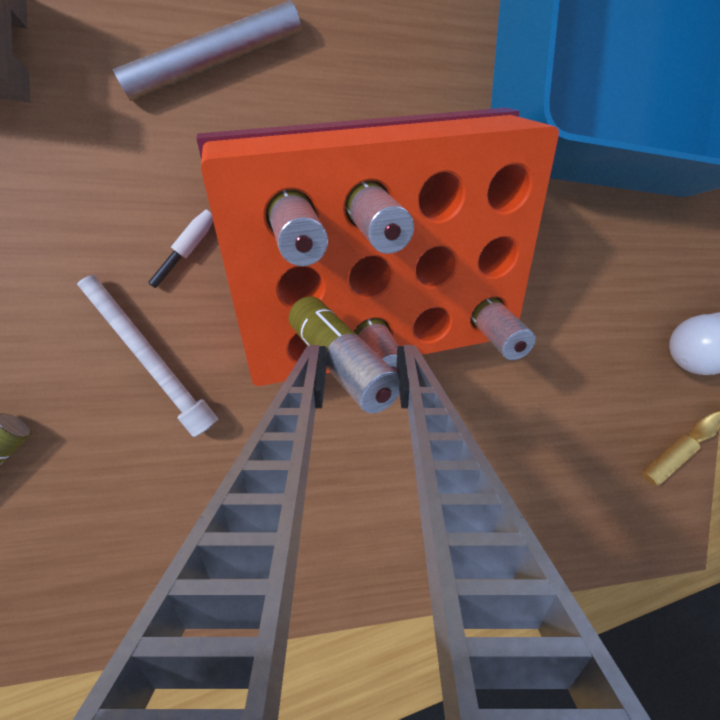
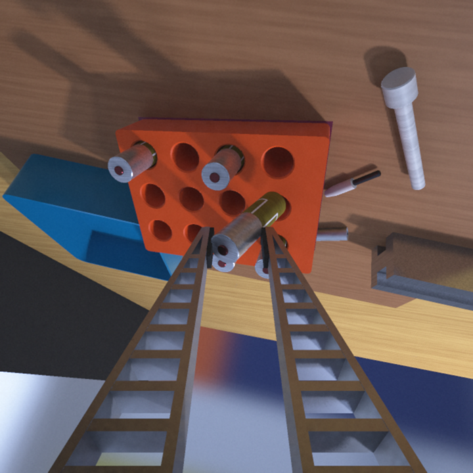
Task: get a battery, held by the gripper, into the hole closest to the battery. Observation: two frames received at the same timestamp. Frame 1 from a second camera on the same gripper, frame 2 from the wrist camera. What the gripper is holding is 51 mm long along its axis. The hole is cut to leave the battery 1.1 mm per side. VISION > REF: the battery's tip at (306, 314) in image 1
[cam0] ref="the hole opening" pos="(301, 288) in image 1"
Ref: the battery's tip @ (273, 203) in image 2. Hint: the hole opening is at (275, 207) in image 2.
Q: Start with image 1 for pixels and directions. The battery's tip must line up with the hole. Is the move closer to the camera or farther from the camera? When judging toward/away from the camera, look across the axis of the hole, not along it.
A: Closer
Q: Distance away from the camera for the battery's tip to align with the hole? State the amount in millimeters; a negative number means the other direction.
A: -6.4
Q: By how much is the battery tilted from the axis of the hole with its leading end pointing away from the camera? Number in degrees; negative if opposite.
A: -4
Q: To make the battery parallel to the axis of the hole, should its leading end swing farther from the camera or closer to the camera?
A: Farther
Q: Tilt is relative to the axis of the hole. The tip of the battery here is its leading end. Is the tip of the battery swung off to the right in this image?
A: No.
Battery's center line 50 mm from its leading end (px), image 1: (382, 393)
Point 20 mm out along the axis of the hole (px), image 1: (310, 315)
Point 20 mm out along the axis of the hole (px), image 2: (269, 225)
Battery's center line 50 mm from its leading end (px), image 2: (223, 249)
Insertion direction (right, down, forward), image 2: [0.26, -0.55, 0.80]
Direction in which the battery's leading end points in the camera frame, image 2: [0.51, -0.47, 0.72]
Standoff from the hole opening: 7.5 mm
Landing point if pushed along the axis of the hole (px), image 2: (276, 197)
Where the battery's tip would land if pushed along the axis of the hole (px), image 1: (303, 304)
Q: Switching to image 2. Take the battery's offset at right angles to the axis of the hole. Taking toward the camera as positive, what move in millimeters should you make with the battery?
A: -6.2 mm
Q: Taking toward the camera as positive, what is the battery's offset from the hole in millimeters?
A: 6.2 mm
